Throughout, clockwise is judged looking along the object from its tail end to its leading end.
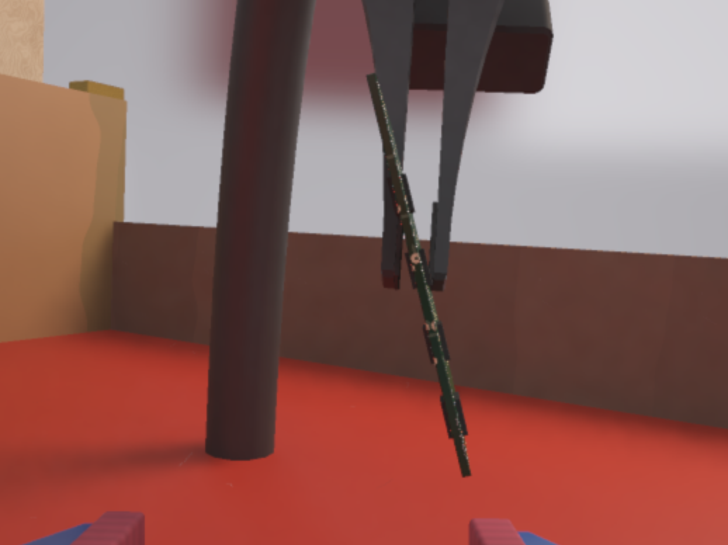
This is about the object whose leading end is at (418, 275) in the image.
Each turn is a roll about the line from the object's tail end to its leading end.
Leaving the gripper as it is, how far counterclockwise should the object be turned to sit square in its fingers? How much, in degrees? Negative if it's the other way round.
17
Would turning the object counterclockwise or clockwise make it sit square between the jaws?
counterclockwise
